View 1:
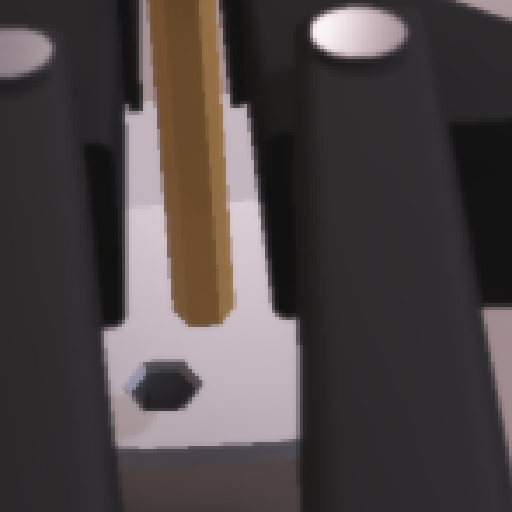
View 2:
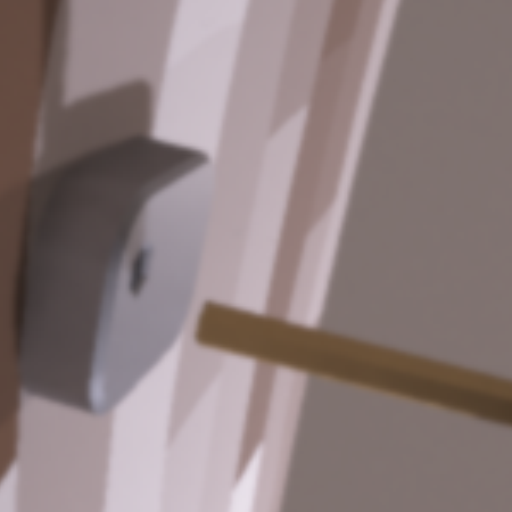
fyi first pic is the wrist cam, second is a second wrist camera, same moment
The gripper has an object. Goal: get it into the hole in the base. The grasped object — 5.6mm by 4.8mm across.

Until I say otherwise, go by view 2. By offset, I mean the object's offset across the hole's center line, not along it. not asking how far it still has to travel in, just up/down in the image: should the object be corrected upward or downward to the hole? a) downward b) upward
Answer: b
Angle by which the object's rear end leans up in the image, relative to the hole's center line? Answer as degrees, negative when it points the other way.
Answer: 1
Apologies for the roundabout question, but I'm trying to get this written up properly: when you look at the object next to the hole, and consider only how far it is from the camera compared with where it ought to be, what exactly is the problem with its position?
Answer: It's too far from the camera
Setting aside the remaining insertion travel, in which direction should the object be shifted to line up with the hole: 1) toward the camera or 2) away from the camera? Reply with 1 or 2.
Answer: 1
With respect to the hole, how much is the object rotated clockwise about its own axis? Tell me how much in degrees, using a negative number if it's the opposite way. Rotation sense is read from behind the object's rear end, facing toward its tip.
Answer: 0
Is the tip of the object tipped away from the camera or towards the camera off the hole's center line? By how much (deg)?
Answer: Towards, 1°
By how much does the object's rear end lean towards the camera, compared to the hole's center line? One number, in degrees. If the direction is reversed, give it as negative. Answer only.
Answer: -1
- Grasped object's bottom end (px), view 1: (204, 311)
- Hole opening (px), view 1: (163, 385)
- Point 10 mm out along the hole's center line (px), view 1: (156, 296)
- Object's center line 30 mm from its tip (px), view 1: (181, 11)
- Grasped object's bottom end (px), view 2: (201, 322)
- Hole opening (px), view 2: (141, 269)
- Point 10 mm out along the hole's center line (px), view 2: (222, 292)
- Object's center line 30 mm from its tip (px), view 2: (454, 388)
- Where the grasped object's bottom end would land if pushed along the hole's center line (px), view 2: (134, 303)
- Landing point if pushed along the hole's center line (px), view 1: (208, 385)
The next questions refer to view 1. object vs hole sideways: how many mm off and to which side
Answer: 4.1 mm, right
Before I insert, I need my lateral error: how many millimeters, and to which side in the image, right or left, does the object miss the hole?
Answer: 4.1 mm, right
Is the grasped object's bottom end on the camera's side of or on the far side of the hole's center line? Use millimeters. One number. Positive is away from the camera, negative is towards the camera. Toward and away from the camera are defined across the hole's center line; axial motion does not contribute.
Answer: -0.4
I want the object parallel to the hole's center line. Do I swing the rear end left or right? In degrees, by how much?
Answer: Right, 1°
